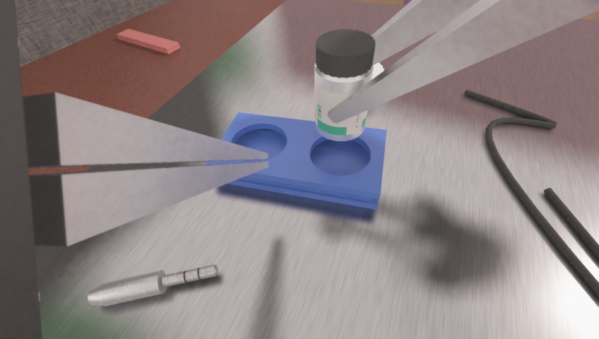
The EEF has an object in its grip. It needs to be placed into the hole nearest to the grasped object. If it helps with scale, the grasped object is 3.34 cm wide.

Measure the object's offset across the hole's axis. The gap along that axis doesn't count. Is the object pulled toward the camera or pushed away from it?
pushed

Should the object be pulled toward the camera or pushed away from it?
pulled

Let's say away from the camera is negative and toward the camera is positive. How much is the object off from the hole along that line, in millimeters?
-9.4 mm

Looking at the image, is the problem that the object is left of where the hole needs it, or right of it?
It's left of it.

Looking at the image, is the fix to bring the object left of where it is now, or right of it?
The fix is to bring it right.
